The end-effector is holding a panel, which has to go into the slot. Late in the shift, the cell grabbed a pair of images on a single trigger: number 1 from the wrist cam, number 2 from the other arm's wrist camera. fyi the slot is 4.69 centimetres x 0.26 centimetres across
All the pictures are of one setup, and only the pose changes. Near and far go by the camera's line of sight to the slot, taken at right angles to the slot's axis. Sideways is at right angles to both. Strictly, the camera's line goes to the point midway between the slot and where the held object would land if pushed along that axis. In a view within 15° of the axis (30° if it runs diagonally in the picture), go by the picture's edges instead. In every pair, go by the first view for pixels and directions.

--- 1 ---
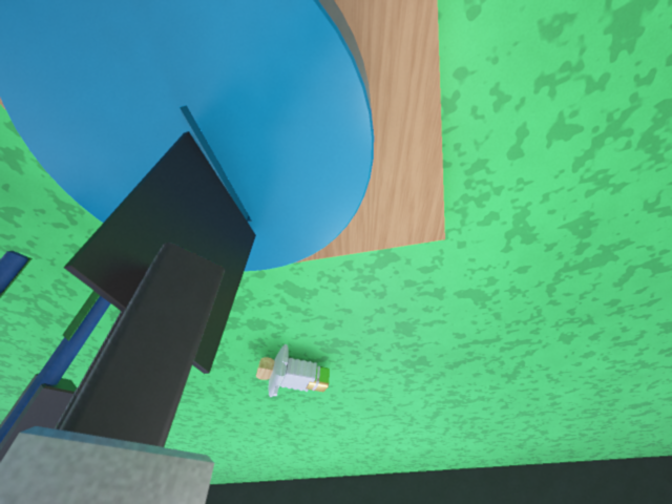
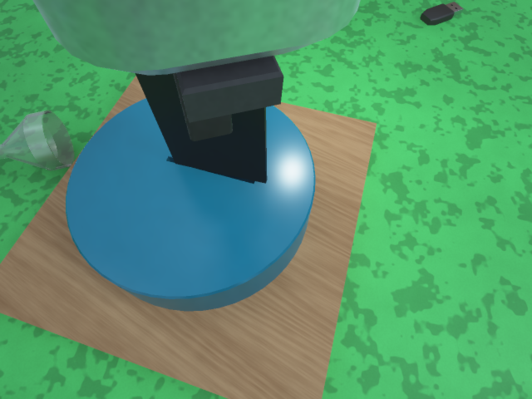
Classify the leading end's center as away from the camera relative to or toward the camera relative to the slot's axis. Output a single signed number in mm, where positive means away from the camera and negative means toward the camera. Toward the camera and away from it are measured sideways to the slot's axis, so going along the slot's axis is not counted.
4.7
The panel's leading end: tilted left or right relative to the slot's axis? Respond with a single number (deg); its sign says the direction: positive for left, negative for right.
0
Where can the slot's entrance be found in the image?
[220, 172]
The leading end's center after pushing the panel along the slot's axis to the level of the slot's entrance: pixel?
[226, 187]
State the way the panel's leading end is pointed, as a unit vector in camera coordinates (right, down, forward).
[0.04, -0.70, 0.71]

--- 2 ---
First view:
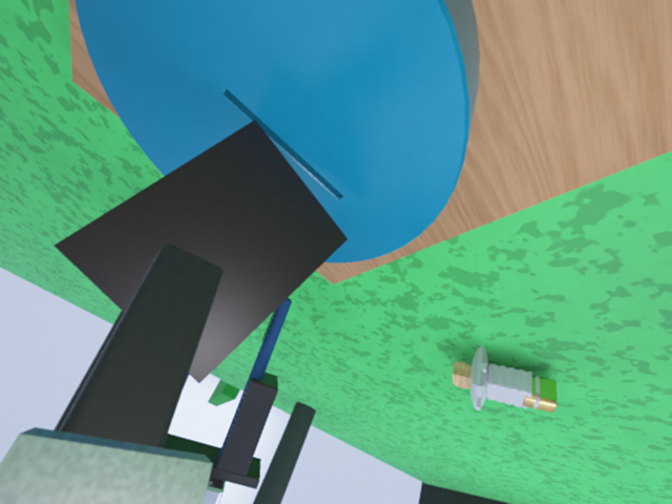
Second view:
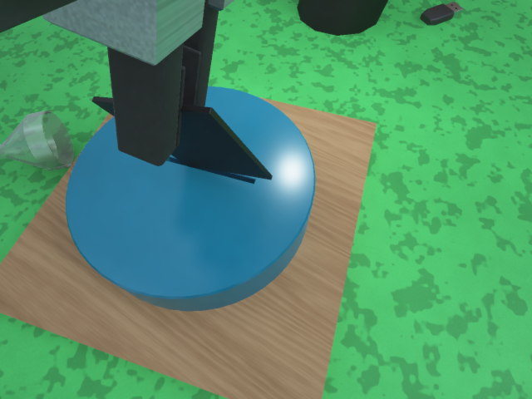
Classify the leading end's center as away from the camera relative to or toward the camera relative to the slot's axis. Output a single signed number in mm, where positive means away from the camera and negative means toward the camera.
2.1
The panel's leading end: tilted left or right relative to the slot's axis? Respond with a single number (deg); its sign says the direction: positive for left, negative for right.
-14
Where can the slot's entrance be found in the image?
[286, 148]
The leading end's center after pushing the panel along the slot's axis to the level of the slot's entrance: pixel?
[309, 173]
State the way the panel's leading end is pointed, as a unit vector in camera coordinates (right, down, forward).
[0.66, -0.64, 0.40]

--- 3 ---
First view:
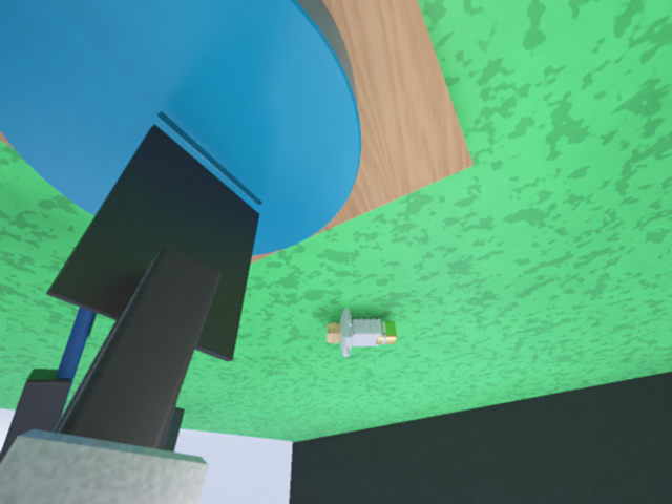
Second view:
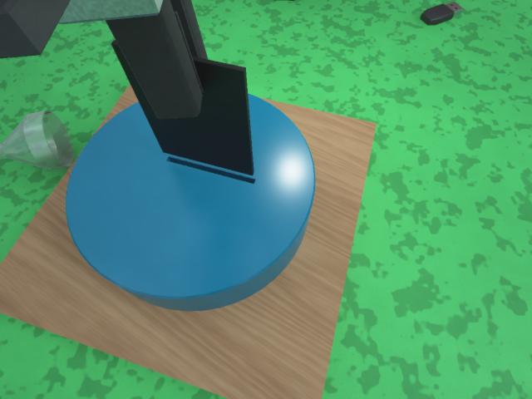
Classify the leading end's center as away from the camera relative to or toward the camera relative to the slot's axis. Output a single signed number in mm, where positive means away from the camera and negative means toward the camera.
0.1
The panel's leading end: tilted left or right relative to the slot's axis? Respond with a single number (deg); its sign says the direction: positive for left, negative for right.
0
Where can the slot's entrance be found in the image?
[216, 165]
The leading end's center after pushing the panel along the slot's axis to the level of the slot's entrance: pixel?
[216, 165]
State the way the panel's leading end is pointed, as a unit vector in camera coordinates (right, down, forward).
[-0.02, -0.79, 0.62]
